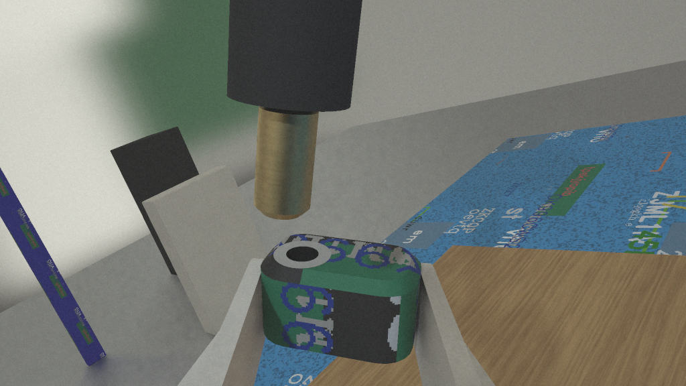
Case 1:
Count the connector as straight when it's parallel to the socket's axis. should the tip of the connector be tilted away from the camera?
yes
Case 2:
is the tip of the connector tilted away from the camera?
no
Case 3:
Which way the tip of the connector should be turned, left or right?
It should be turned to the right.
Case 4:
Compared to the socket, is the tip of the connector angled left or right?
Left.
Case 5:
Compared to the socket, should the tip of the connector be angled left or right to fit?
Right.
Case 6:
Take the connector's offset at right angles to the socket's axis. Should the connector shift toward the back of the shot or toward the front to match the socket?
Toward the back
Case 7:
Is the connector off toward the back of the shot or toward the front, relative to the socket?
Toward the front
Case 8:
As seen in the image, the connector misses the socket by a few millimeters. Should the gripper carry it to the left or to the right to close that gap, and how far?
To the right, 3 mm
